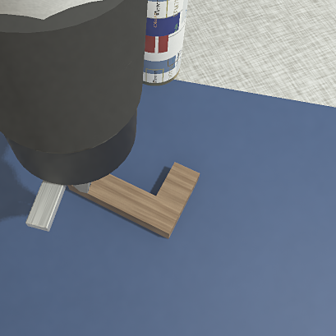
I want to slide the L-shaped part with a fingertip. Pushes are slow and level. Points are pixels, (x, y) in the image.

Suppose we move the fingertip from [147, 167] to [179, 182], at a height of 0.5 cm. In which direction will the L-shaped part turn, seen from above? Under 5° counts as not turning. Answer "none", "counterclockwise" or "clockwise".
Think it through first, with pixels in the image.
In the image, it goes mostly right.
The center of mass is at [138, 195].
The push's line passes above the center of mass.
Pushing right, above the center of mass, turns it clockwise.
Answer: clockwise
